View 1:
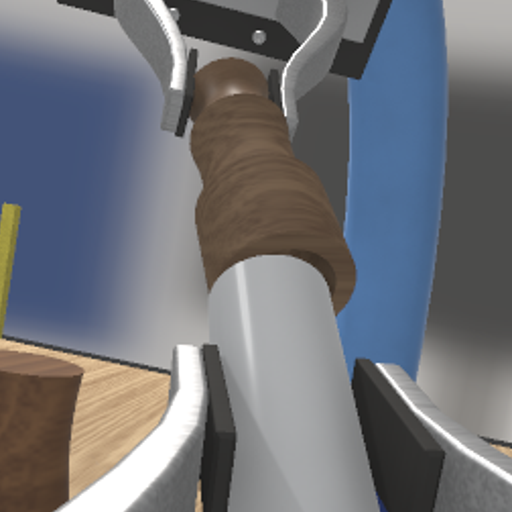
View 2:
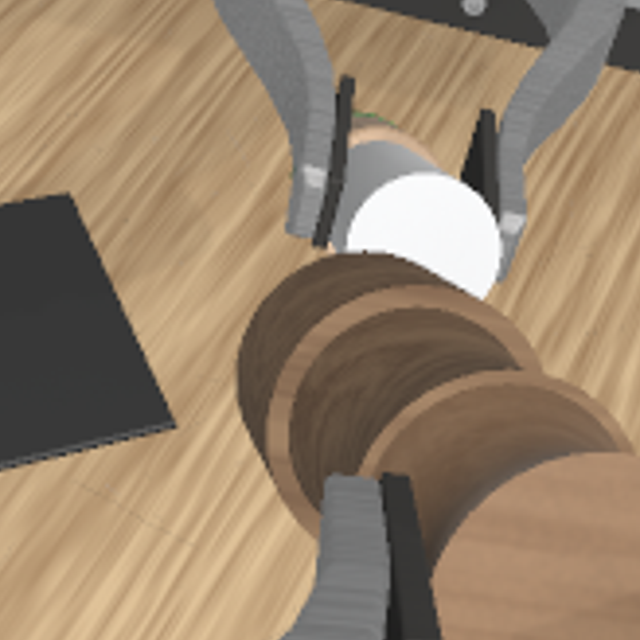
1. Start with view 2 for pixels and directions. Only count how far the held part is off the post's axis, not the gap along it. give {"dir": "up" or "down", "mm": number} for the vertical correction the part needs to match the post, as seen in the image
{"dir": "up", "mm": 10.7}

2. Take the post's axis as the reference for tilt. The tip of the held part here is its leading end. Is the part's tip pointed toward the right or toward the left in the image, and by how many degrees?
Toward the left, 6°

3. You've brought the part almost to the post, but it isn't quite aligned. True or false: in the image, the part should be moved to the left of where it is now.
False
